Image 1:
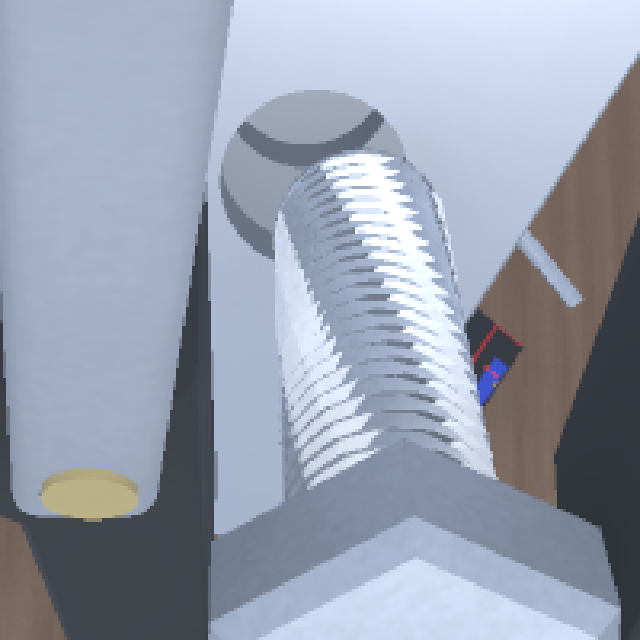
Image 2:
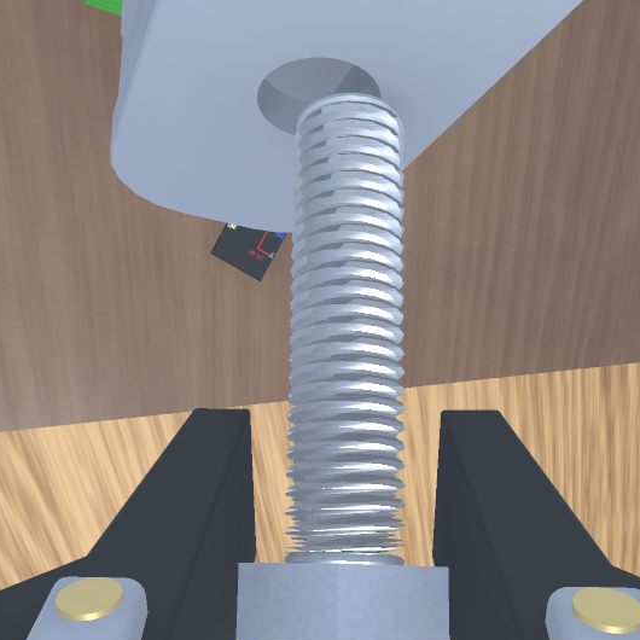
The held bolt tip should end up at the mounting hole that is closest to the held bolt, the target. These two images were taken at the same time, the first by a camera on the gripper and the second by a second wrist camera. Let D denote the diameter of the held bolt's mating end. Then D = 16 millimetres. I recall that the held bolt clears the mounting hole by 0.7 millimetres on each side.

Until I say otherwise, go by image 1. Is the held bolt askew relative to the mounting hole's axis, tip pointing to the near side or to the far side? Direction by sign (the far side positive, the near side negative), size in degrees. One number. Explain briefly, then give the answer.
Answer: If it were straight, the held bolt would be seen about 24° from end-on
It's seen about 24° from end-on
Its rear end leans 24 - 24 = 0°
Answer: 0
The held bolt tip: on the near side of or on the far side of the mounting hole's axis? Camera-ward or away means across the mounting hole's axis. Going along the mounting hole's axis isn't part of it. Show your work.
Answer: Image 1: tip at (359, 226), mounting hole at (314, 181)
Image 2: tip at (348, 125), mounting hole at (318, 101)
Let g be the gap along the axis, d the offset away from image 1's camera, and s the offset to the right in image 1
s ≈ 3.8 mm
In image 1 it looks 4.4 mm out along the axis: 0.39 g + 0.92 d - 0.02 s = 4.4
In image 2 it looks 3.1 mm out along the axis: 0.81 g + 0.58 d - 0.09 s = 3.1
Solving: g = 1.1 mm, d = 4.4 mm
Answer: Far side
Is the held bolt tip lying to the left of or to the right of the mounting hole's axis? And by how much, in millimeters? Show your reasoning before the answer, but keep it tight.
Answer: Tip at (359, 226), mounting hole at (314, 181)
Gap along the axis ≈ 1.1 mm
Pushed straight in, it lands at (358, 221)
Its miss has a component of 40.9 px right
Scale that way ≈ 10.79 px/mm
Offset = 40.9 / 10.79 = 3.8 mm
Answer: 3.8 mm right
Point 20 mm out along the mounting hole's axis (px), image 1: (320, 277)
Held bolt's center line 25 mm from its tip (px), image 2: (347, 286)
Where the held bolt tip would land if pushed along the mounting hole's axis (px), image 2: (348, 118)
